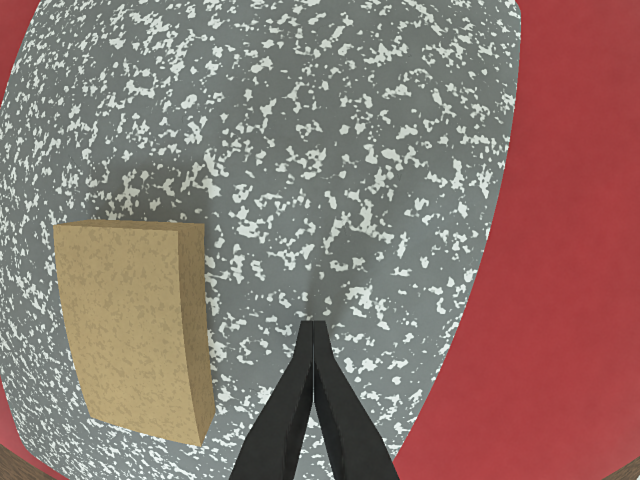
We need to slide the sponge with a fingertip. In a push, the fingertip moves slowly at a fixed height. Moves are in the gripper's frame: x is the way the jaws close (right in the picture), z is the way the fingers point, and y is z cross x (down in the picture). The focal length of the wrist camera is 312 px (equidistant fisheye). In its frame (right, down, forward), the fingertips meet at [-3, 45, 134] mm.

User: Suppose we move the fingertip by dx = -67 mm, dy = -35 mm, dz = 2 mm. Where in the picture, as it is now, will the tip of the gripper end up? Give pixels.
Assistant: [164, 263]

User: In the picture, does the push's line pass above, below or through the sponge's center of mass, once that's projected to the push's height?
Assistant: Above it

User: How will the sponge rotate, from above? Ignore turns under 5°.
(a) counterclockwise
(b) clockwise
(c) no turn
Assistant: a

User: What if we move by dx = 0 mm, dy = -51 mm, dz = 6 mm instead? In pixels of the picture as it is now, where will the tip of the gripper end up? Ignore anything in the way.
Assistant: [313, 226]

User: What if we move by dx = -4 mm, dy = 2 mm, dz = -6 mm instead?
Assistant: [305, 351]
